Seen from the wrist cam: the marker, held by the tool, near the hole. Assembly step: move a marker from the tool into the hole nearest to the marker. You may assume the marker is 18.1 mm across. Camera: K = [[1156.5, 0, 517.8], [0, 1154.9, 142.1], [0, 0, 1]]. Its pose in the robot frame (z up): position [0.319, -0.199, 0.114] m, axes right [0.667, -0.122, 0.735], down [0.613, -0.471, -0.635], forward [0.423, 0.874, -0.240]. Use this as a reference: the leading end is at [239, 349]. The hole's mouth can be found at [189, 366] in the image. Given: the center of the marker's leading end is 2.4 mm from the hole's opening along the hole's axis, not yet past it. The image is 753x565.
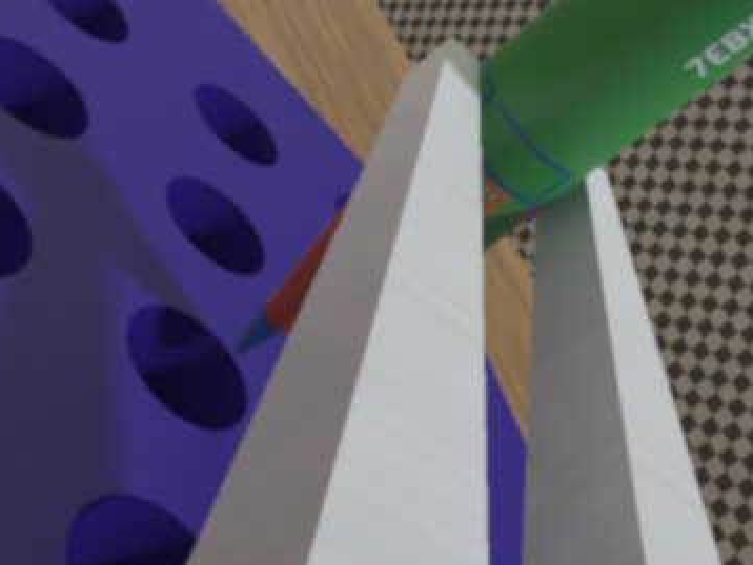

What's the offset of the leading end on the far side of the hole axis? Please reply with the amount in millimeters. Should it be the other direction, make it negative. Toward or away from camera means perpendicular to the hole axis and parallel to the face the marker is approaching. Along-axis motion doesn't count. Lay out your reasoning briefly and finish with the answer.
Leading end at [239, 349], hole at [189, 366]
Gap along the axis ≈ 2.4 mm
Pushed straight in, it lands at [227, 359]
Its miss has a component of 32.9 px farther from the camera
Scale that way ≈ 4.2 px/mm
Offset = 32.9 / 4.2 = 7.8 mm
So: 7.8

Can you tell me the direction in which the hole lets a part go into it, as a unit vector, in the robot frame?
[0.00, 0.00, -1.00]

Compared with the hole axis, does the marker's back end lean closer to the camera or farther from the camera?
Closer

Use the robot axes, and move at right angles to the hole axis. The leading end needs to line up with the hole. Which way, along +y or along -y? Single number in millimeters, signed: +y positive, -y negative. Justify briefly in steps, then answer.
Move down in the image ≈ -2.7 mm, along [0.91, -0.40, 0.00]
Move farther from the camera ≈ -7.8 mm, along [0.40, 0.91, 0.00]
y: -2.7 × -0.4 + -7.8 × 0.91 = -6.0 mm
So: -6.0

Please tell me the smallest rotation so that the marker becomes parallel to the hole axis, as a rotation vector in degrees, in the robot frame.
[-10, 2, 0]
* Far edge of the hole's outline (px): [220, 339]
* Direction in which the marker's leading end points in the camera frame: [-0.73, 0.56, 0.39]
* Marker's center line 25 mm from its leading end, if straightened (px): [369, 235]
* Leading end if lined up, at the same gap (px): [201, 355]
